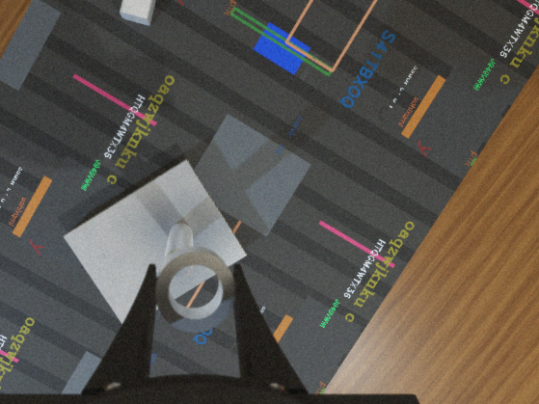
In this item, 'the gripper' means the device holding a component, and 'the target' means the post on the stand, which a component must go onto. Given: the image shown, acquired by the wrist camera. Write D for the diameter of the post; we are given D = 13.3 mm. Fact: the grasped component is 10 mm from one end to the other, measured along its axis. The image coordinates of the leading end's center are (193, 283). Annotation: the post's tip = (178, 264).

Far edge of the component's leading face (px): (193, 320)
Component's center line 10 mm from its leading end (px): (195, 291)
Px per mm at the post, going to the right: 2.3
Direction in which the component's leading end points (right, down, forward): [-0.07, 0.00, 1.00]
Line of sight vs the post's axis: 19.0°
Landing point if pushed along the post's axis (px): (193, 261)
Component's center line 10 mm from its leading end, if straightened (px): (194, 294)
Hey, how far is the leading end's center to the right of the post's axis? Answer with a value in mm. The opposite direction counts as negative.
6
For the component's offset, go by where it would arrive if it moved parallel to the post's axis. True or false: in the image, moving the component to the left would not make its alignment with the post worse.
True
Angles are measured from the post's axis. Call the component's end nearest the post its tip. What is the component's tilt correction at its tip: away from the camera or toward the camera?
The tip needs 5.3° toward the camera.
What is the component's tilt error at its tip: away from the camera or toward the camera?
The tip is off by 5.3° away from the camera.
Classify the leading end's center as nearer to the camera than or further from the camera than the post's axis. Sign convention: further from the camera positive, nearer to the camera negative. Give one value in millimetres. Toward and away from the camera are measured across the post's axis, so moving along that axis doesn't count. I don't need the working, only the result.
-1
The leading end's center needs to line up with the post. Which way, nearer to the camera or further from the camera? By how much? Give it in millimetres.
Further, 1 mm
